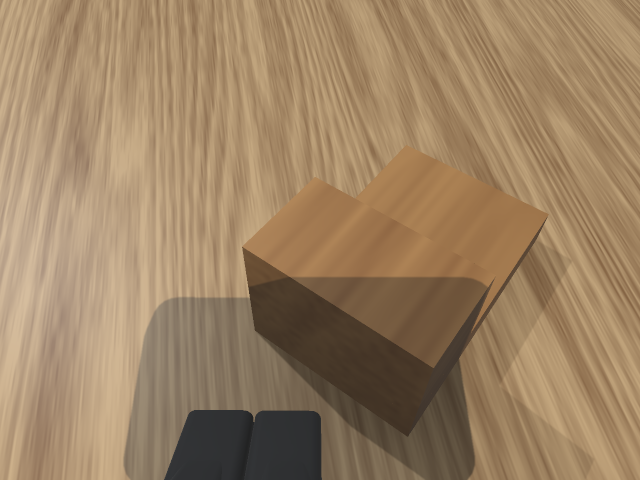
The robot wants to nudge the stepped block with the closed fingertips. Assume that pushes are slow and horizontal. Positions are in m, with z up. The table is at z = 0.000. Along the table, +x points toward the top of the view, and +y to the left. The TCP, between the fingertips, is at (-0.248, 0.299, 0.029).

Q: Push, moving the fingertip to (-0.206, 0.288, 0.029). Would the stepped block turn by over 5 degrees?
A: Yes

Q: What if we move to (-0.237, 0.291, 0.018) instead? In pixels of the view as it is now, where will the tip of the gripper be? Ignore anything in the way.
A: (302, 416)

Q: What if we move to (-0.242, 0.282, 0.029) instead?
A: (349, 425)
